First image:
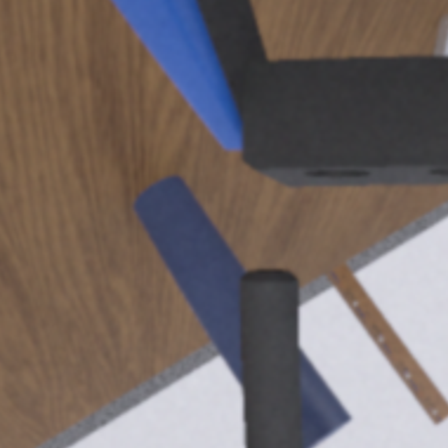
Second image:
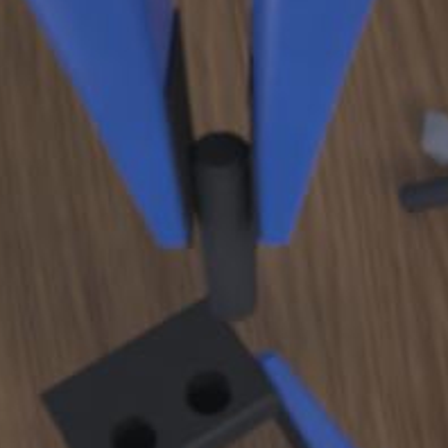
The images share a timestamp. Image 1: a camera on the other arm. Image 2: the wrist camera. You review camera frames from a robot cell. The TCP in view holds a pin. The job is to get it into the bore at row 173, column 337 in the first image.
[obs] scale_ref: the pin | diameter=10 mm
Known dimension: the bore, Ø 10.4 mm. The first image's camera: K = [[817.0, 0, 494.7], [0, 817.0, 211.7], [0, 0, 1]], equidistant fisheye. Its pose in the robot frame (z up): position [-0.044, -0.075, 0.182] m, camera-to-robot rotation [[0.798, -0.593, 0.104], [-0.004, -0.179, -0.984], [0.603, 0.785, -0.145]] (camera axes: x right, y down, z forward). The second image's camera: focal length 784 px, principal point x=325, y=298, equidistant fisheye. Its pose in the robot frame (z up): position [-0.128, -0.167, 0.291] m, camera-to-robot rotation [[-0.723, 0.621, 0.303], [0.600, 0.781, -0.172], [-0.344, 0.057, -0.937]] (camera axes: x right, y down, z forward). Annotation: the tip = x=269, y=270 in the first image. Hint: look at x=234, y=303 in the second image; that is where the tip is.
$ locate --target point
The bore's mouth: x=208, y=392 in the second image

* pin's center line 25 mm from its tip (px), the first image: x=272, y=418
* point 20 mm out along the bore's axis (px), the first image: x=338, y=304
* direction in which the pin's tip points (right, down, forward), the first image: [0.01, -1.00, -0.01]
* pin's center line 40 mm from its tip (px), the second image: x=222, y=187
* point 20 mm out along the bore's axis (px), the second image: x=201, y=361
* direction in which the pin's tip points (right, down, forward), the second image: [-0.05, 0.47, 0.88]
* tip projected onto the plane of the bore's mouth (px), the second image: x=236, y=330
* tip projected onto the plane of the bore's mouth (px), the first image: x=269, y=181
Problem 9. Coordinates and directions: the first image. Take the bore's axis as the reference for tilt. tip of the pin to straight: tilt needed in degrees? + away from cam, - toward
+4°
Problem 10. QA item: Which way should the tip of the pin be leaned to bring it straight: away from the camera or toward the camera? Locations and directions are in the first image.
The tip should be leaned 4° away from the camera.
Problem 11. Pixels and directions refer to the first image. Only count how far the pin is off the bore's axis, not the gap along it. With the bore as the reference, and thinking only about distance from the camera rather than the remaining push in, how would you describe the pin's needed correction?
Closer to the camera
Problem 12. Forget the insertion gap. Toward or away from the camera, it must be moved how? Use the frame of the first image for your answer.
Toward the camera
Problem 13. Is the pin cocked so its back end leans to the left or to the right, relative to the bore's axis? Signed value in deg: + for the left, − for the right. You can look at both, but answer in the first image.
+1
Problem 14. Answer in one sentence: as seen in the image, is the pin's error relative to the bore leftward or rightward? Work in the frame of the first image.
Its error is leftward.
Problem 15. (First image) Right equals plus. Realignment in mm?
10.9 mm
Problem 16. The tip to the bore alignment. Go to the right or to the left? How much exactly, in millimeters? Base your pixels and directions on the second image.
left, 7.8 mm
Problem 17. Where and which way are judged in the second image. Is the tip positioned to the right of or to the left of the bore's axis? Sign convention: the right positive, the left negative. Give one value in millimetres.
+7.8
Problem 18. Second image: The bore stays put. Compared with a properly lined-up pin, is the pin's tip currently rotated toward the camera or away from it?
The tip is rotated 4° toward the camera.
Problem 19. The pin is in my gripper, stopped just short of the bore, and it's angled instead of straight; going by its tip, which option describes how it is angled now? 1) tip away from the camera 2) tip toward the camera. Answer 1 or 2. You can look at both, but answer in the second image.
2
